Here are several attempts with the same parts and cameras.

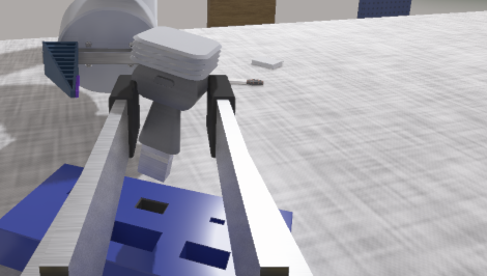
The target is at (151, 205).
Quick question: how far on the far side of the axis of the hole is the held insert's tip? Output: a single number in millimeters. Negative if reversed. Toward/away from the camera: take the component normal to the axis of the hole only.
-4.7
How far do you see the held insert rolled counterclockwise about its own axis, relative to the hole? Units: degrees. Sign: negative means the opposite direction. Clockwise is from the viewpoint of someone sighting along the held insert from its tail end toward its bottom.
-2
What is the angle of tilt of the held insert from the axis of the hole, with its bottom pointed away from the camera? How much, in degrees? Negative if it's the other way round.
3

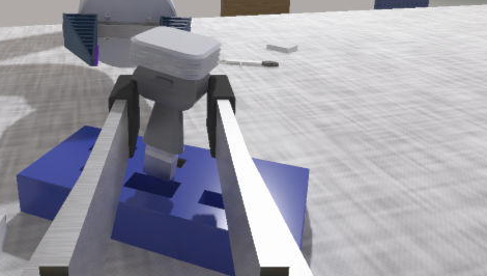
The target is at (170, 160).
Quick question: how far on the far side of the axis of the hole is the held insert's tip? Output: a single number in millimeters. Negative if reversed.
-13.8
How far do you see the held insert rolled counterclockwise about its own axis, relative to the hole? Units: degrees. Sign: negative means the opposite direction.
-3
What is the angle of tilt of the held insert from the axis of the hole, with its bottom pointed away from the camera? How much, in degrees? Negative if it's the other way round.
3

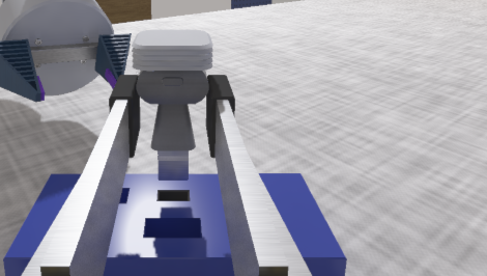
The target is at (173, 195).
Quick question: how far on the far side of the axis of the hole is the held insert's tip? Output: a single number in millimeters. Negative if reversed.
0.0
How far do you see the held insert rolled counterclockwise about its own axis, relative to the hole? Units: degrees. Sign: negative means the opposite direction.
0
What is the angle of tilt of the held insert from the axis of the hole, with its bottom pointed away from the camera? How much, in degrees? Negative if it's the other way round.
0

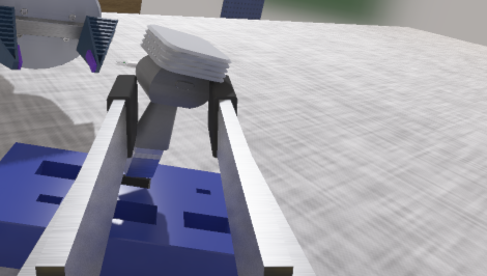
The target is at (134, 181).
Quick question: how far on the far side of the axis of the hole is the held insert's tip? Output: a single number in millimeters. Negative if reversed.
-3.1
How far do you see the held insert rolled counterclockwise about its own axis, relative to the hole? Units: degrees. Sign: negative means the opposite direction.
25
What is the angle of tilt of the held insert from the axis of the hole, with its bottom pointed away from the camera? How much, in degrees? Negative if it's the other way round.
0
